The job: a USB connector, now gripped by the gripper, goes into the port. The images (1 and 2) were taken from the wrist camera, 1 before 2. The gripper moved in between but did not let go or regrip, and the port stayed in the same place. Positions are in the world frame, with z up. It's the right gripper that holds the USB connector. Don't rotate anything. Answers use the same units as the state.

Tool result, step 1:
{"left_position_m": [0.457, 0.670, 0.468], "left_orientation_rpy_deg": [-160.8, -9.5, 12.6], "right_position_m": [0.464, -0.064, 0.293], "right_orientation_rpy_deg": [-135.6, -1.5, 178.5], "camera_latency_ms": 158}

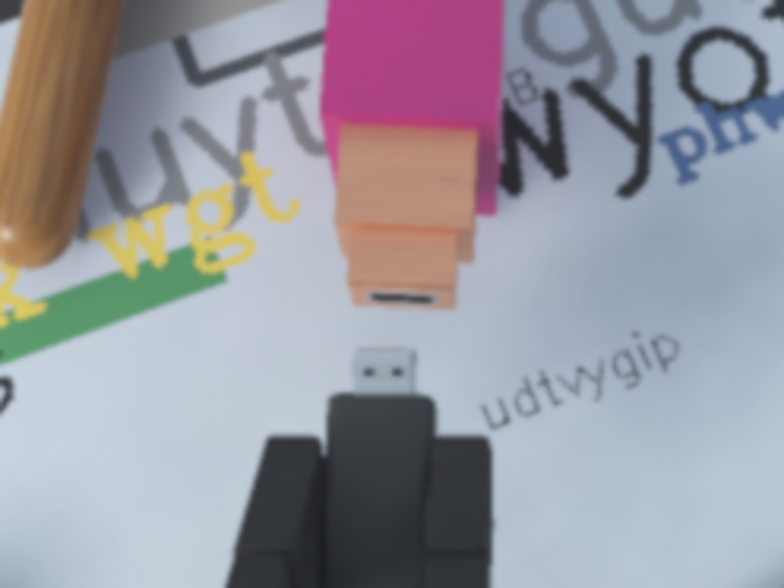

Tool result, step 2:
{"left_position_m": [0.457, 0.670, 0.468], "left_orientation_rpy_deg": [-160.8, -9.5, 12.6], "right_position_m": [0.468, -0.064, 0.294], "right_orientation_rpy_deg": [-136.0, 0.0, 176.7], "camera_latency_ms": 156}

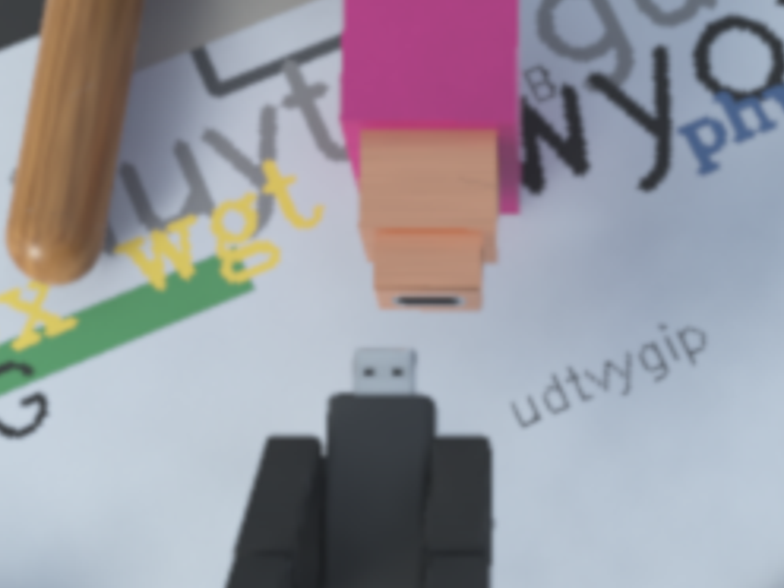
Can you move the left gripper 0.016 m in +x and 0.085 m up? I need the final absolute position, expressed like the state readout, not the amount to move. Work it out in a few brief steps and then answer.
Now at [0.457, 0.670, 0.468]
Move by [0.016, 0.000, 0.085]
x: 0.457 + 0.016 = 0.473
y: 0.670 + 0.000 = 0.670
z: 0.468 + 0.085 = 0.553
Final answer: [0.473, 0.670, 0.553]
